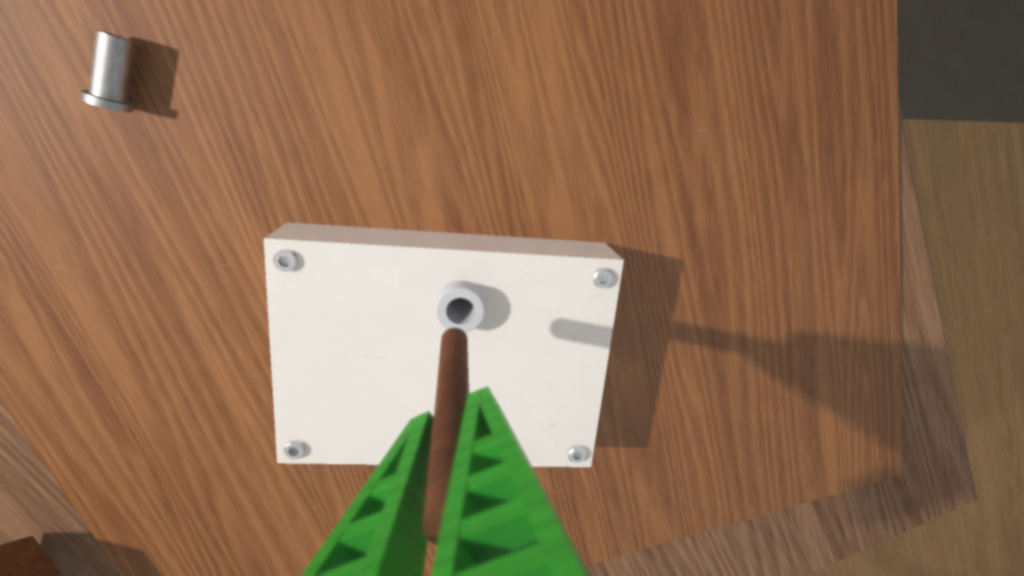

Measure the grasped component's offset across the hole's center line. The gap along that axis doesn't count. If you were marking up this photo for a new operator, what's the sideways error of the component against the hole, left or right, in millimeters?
Left, 2 mm
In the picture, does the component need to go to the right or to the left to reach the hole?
It needs to go to the right.
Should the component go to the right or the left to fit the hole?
It should go to the right.
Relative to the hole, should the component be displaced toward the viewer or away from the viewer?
Toward the viewer
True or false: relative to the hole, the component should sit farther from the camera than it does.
False
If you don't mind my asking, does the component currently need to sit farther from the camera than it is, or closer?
closer
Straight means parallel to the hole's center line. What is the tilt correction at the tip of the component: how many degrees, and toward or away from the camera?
2° toward the camera
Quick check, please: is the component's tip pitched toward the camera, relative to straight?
No
